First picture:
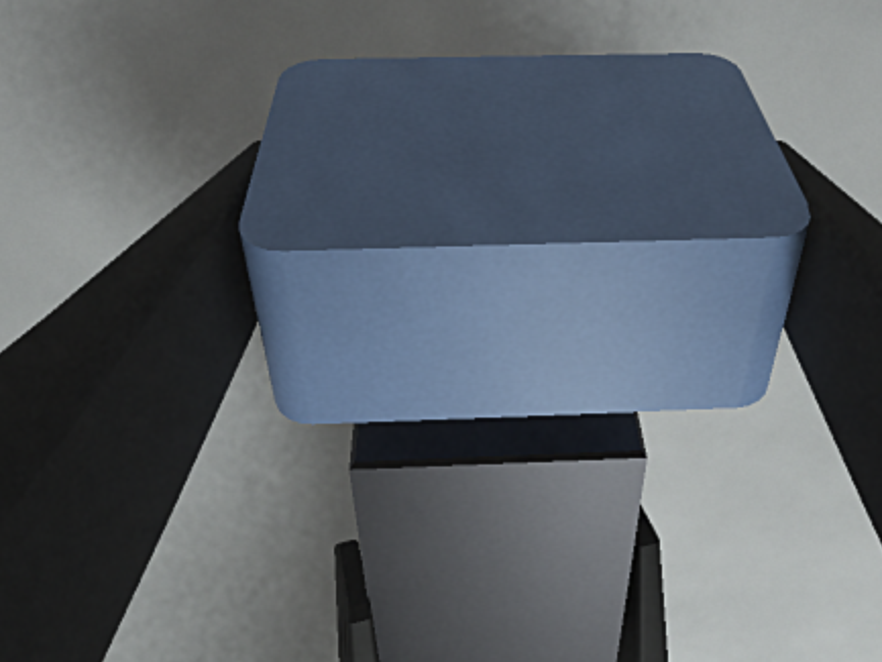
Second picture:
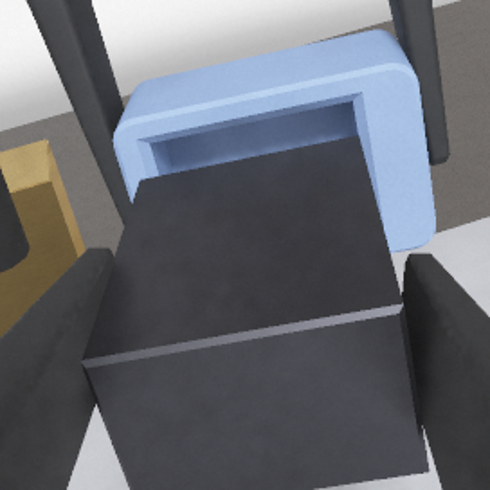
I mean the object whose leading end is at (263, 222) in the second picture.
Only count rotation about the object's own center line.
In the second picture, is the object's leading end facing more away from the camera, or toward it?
Away
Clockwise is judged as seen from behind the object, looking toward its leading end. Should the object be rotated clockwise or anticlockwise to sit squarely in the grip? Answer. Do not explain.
Clockwise
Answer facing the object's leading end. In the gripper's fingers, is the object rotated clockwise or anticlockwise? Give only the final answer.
Clockwise
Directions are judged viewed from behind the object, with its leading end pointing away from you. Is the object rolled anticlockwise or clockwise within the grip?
Anticlockwise
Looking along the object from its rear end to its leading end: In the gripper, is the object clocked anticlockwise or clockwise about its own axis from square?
Anticlockwise
